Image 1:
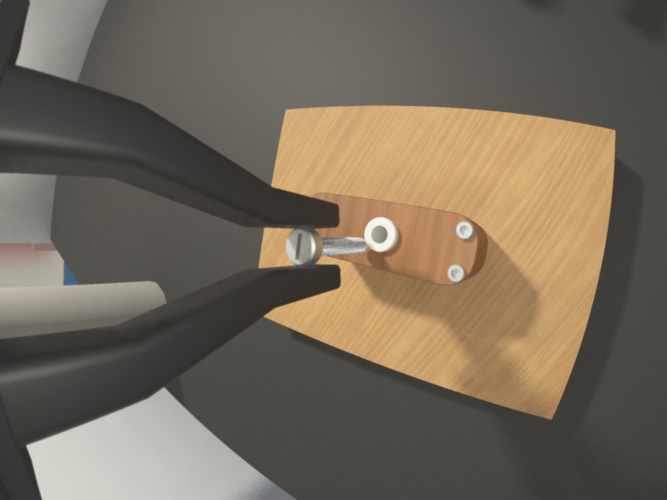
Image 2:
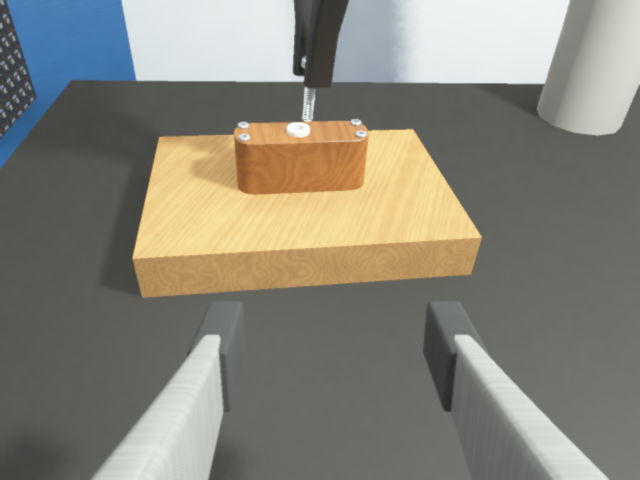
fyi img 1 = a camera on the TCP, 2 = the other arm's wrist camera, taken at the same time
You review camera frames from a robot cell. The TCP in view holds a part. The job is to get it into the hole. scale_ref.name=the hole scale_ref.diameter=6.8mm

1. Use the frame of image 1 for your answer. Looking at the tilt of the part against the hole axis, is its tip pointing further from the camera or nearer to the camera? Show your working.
If it were straight, the part would be seen about 27° from end-on
It's seen about 32° from end-on
Its tail end leans 32 - 27 = 5° further from the camera, so its tip points nearer to the camera
Answer: Nearer
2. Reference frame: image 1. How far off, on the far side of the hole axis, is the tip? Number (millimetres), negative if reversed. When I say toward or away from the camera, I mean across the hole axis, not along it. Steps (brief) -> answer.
Image 1: tip at (360, 245), hole at (379, 234)
Image 2: tip at (307, 119), hole at (298, 127)
Let g be the gap along the axis, d the offset away from image 1's camera, and s the offset downward in image 1
s ≈ 4.5 mm
In image 1 it looks 6.5 mm out along the axis: 0.41 g + 0.91 d - 0.04 s = 6.5
In image 2 it looks 4.5 mm out along the axis: 0.9 g + 0.11 d + 0.42 s = 4.5
Solving: g = 2.1 mm, d = 6.4 mm
Answer: +6.4
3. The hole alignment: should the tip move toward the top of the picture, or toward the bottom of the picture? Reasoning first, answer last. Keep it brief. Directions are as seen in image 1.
Tip at (360, 245), hole at (379, 234)
Gap along the axis ≈ 2.1 mm
Pushed straight in, it lands at (363, 245)
Its miss has a component of 12.2 px toward the bottom of the picture
Scale that way ≈ 2.69 px/mm
Offset = 12.2 / 2.69 = 4.5 mm
Answer: Up
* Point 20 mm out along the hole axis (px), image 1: (353, 231)
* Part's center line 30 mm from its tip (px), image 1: (307, 246)
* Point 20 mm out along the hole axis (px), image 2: (298, 93)
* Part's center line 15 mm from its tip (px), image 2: (309, 93)
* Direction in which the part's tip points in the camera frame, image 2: [-0.10, 0.81, 0.58]
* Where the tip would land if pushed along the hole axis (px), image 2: (307, 123)
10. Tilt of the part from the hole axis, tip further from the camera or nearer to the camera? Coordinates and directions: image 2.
Nearer
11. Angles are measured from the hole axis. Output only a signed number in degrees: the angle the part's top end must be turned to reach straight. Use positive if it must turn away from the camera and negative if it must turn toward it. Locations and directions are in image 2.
-3
